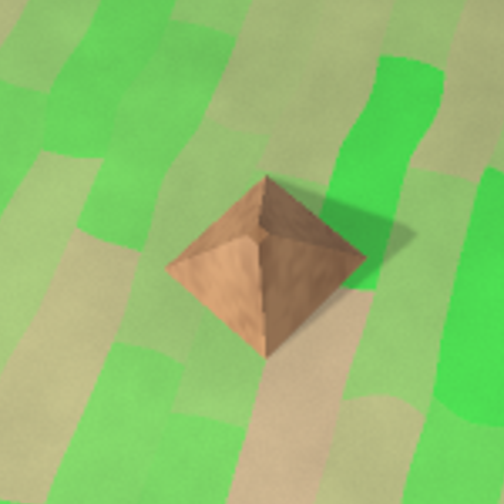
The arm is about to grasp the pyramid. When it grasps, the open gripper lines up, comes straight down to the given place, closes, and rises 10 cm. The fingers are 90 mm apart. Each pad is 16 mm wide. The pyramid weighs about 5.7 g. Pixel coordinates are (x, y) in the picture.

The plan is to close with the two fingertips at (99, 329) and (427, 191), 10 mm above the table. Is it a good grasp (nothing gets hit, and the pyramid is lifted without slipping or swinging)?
No.
